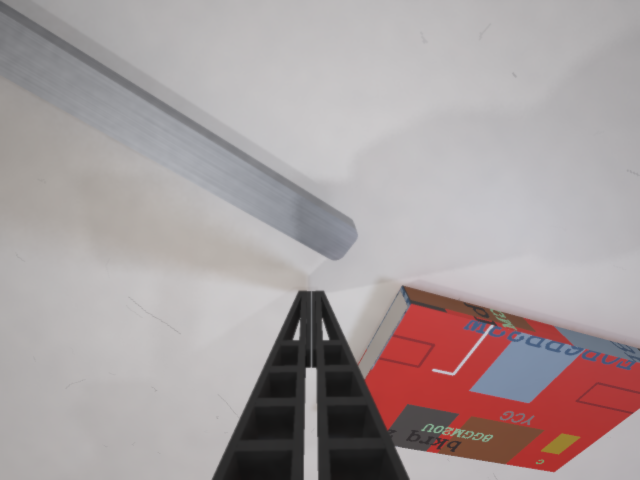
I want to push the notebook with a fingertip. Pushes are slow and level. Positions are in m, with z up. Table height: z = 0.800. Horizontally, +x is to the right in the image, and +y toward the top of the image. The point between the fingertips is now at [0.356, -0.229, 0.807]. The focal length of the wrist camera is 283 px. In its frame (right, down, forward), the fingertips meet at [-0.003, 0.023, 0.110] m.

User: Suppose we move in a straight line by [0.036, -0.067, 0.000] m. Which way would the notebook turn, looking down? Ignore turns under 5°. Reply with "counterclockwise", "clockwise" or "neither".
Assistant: counterclockwise

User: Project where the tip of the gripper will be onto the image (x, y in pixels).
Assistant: [385, 404]

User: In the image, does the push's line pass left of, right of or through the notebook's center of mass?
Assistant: Left of it
